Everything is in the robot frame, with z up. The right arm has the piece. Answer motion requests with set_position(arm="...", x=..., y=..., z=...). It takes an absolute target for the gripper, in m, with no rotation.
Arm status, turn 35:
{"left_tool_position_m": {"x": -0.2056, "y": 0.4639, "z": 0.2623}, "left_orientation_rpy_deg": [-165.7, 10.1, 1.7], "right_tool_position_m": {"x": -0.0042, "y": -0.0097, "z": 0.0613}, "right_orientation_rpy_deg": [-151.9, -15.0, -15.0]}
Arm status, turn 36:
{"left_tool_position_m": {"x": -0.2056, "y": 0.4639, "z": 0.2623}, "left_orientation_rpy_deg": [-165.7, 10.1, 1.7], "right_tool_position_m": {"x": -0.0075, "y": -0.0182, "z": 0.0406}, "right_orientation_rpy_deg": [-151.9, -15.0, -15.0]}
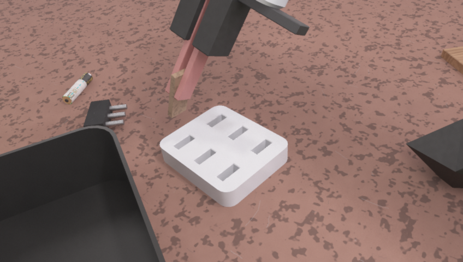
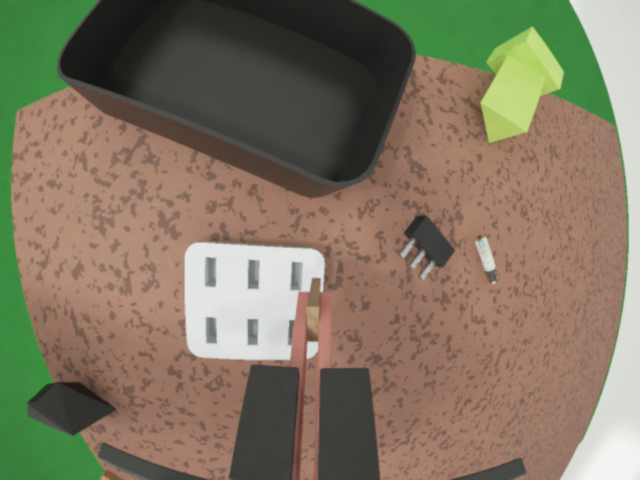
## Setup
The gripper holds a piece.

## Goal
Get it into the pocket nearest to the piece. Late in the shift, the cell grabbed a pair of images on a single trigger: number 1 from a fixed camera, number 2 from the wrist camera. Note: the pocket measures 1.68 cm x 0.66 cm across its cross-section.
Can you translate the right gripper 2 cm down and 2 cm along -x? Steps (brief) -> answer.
Now at {"x": -0.0075, "y": -0.0182, "z": 0.0406}
Move by {"x": -0.0200, "y": 0.0000, "z": -0.0200}
x: -0.0075 - 0.0200 = -0.0275
y: -0.0182 + 0.0000 = -0.0182
z: 0.0406 - 0.0200 = 0.0206
Final answer: set_position(arm="right", x=-0.0275, y=-0.0182, z=0.0206)
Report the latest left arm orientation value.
[-165.7, 10.1, 1.7]
